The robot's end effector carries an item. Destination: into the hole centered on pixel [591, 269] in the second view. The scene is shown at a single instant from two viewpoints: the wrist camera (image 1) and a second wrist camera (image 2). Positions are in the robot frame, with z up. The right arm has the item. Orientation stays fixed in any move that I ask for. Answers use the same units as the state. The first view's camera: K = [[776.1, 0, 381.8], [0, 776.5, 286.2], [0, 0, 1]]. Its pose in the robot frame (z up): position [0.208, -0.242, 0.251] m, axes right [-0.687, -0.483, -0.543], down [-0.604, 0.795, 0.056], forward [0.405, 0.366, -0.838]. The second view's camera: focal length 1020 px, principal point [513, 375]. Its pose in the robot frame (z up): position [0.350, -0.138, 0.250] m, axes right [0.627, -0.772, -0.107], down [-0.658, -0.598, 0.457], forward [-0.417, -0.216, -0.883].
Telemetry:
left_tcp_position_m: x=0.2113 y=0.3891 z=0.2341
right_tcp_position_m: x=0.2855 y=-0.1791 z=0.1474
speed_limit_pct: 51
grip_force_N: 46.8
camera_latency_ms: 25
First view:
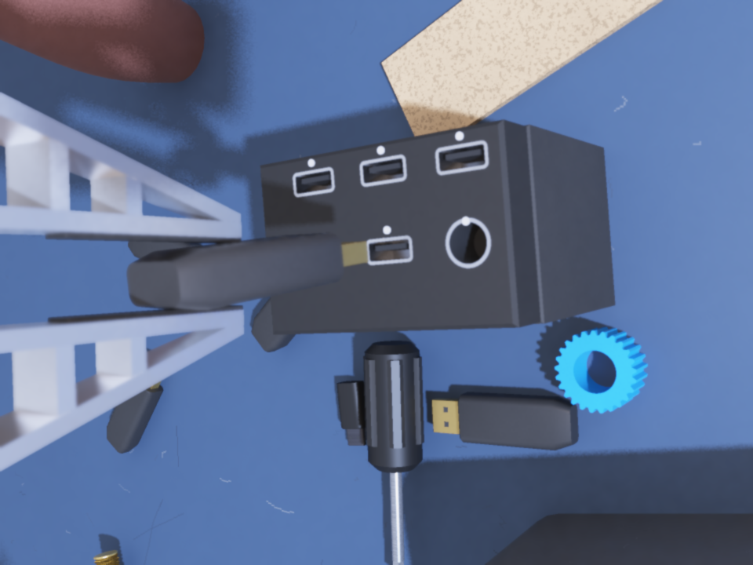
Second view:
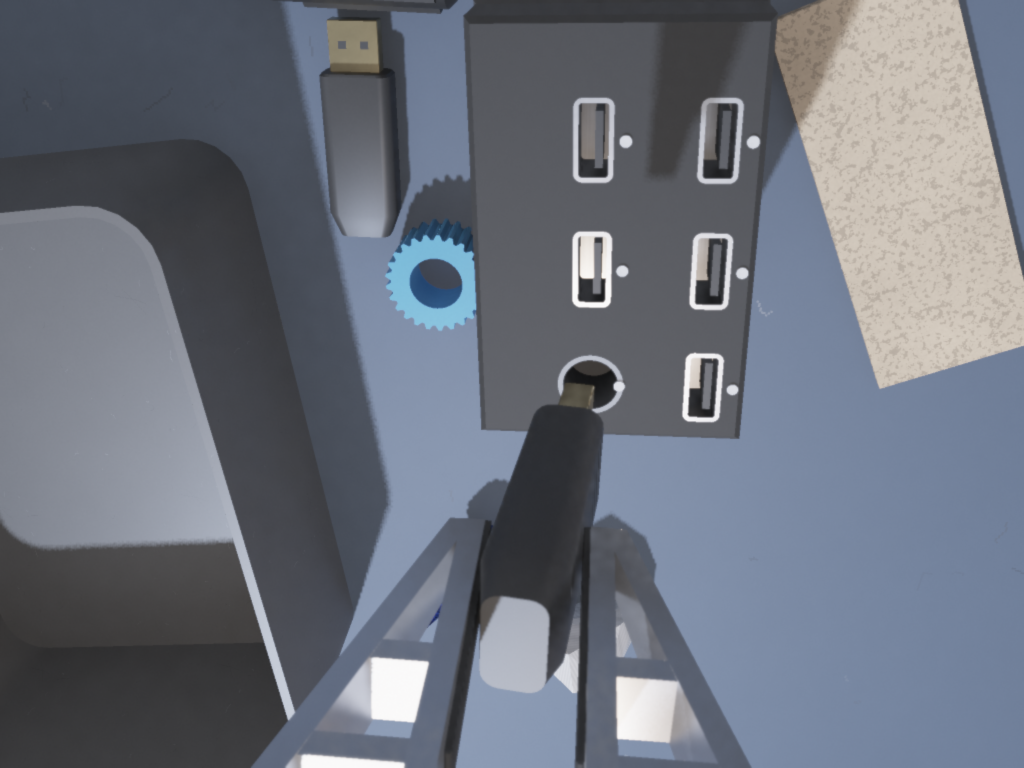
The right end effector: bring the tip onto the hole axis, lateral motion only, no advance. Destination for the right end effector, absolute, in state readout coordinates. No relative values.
x=0.2942 y=-0.1726 z=0.1474
